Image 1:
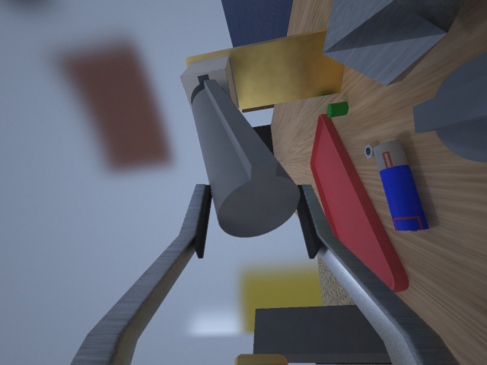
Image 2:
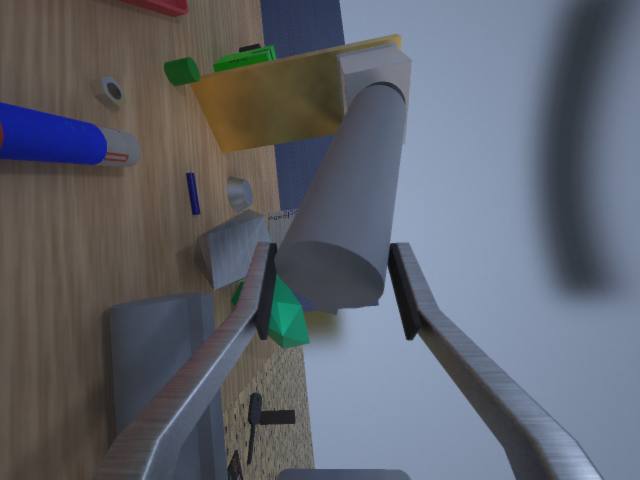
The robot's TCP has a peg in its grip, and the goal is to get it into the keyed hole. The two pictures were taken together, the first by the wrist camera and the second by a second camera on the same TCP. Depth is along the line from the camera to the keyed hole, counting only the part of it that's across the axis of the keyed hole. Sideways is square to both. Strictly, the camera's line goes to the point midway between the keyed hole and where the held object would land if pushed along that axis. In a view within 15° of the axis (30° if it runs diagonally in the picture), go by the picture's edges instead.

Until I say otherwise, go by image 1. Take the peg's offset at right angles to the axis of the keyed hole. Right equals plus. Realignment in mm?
-3.6 mm
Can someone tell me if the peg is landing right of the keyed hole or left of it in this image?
It's landing right of it.
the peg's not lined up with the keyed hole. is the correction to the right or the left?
to the left
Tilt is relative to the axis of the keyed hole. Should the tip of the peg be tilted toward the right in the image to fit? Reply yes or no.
yes
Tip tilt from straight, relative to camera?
9° away from the camera.
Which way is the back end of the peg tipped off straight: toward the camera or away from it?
The back end is tipped toward the camera.
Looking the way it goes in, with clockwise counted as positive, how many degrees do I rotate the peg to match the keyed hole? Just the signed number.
-10
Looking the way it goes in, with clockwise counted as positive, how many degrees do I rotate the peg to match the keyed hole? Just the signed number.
-10
